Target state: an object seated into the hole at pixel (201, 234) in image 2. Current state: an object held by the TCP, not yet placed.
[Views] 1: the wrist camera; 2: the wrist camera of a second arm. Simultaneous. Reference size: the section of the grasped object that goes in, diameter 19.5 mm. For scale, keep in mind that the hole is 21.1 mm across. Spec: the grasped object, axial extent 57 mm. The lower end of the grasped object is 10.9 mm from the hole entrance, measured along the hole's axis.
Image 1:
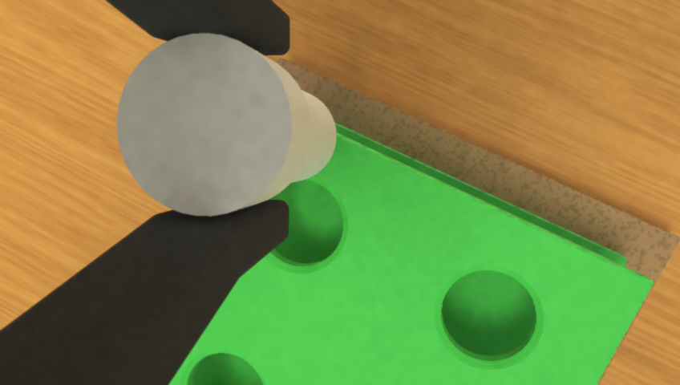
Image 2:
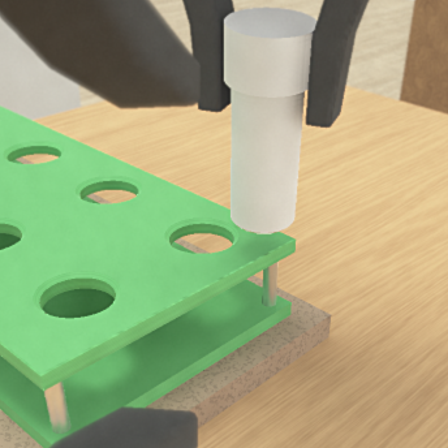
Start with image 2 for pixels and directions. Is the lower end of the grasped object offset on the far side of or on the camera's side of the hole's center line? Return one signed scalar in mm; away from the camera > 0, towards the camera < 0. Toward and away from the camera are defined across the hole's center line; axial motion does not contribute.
-8.8
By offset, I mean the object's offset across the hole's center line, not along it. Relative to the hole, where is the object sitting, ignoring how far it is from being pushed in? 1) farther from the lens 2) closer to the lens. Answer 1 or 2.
2
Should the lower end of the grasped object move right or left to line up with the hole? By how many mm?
19.0 mm left
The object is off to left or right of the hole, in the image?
Right
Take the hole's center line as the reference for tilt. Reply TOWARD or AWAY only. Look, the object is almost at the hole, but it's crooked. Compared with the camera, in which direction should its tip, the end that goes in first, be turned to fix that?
TOWARD
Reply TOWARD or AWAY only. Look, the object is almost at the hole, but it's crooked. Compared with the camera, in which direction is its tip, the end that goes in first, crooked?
AWAY
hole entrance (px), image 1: (298, 223)
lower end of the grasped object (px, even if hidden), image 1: (292, 136)
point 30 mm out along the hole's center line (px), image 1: (255, 246)
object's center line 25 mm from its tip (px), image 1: (263, 132)
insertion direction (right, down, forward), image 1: [0.22, -0.10, 0.97]
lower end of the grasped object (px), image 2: (262, 217)
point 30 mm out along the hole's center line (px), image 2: (199, 145)
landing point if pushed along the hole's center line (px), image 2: (261, 249)
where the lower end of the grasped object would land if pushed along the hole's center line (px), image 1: (305, 135)
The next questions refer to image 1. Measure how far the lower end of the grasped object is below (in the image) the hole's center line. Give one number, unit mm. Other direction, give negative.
-19.5
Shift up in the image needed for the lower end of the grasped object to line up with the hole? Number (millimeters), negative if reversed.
-19.5
